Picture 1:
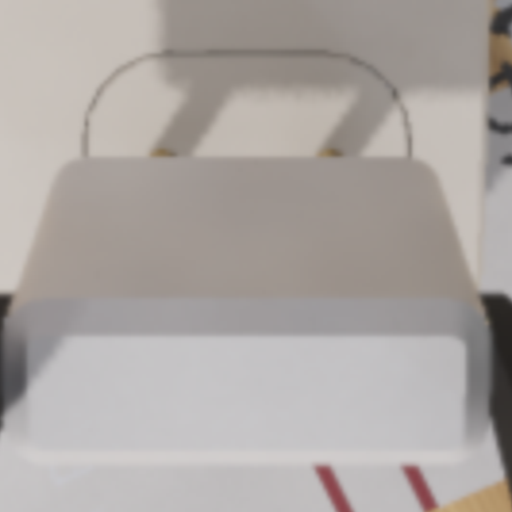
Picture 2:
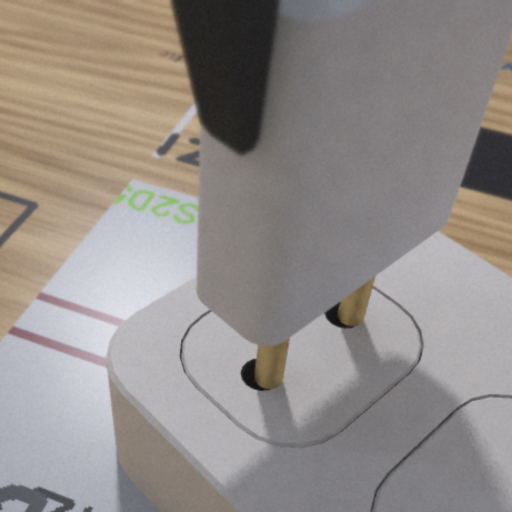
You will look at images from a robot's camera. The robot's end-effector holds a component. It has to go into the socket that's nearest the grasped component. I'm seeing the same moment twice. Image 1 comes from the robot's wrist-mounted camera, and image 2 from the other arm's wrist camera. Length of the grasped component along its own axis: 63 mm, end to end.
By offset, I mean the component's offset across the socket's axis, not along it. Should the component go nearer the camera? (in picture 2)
No

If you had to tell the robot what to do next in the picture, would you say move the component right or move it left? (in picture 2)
I'd say move it left.

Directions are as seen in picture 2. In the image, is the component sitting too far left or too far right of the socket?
Right

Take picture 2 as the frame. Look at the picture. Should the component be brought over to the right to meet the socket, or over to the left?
left
